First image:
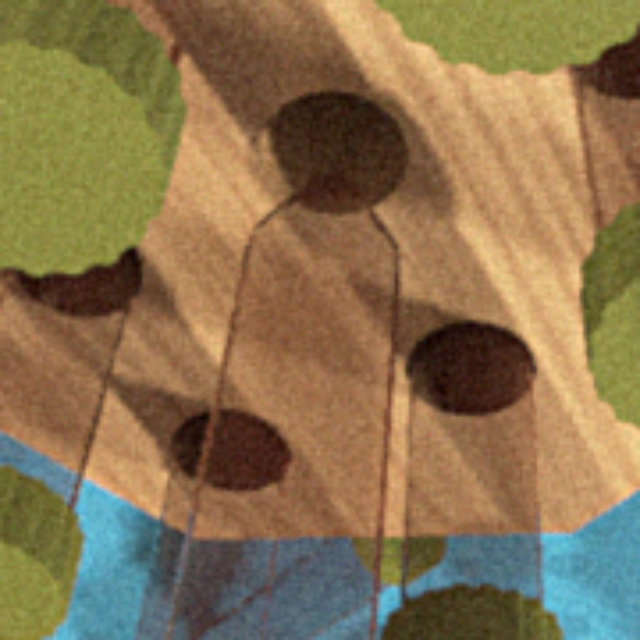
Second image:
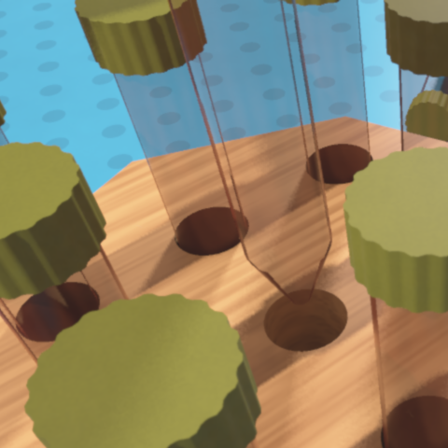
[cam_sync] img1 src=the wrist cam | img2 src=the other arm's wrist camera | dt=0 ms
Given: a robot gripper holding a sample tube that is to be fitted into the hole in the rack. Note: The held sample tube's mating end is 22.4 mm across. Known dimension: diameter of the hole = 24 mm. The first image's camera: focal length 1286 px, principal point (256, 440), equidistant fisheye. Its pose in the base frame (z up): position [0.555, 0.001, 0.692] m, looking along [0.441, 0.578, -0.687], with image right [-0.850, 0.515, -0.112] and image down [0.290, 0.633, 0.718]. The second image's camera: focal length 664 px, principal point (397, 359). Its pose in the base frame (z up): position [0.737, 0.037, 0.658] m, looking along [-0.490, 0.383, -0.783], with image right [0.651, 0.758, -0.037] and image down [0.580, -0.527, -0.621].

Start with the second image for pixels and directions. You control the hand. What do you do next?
It's lined up and straight, so push it straight in.
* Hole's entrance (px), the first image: (333, 154)
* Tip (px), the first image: (333, 183)
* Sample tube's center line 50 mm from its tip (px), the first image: (303, 407)
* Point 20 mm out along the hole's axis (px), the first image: (325, 228)
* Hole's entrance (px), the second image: (305, 318)
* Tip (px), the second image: (300, 297)
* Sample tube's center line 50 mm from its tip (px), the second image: (264, 138)
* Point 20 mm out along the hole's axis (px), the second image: (294, 267)
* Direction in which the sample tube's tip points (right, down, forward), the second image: [0.04, 0.61, 0.79]
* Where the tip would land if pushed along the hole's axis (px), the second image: (305, 317)
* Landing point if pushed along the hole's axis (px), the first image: (336, 153)
